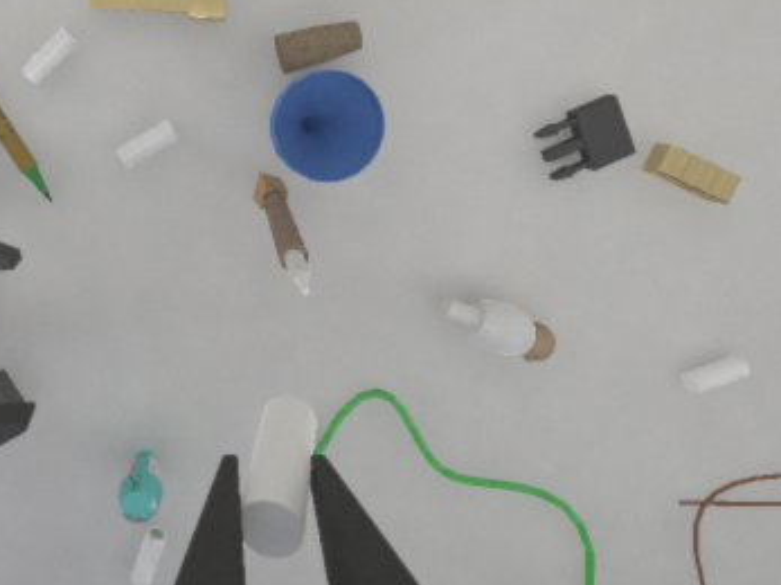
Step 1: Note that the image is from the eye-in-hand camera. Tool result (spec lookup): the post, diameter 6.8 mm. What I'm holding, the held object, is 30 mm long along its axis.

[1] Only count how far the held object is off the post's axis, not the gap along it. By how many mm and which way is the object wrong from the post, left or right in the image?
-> 12.1 mm left
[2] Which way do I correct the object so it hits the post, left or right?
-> right
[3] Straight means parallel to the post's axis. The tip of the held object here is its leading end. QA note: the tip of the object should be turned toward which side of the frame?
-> Left
